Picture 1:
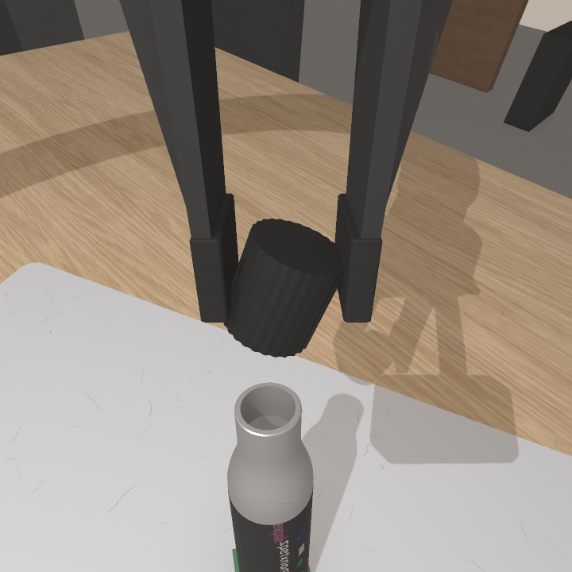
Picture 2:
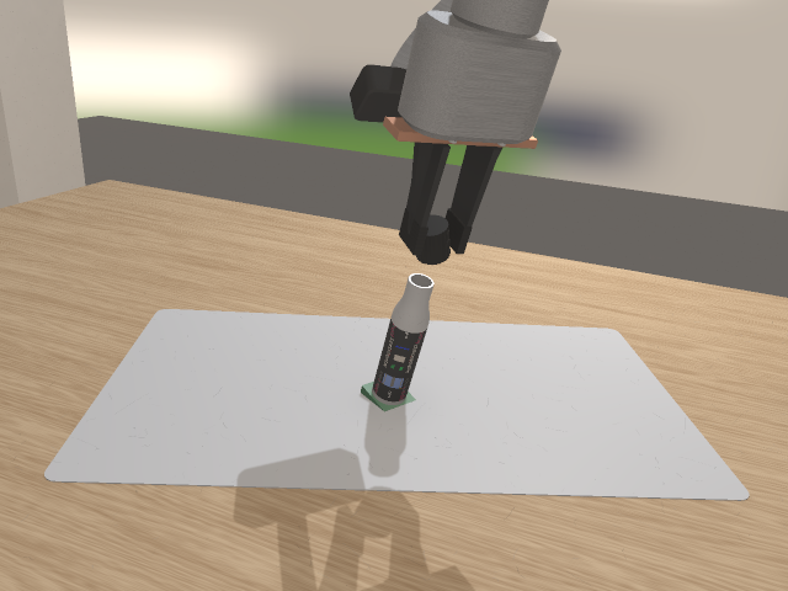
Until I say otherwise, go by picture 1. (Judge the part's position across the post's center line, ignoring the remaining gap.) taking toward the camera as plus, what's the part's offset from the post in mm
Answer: -5.2 mm
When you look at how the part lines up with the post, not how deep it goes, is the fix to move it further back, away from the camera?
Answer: No
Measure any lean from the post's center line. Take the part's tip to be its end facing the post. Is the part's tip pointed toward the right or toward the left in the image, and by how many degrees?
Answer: Toward the left, 20°
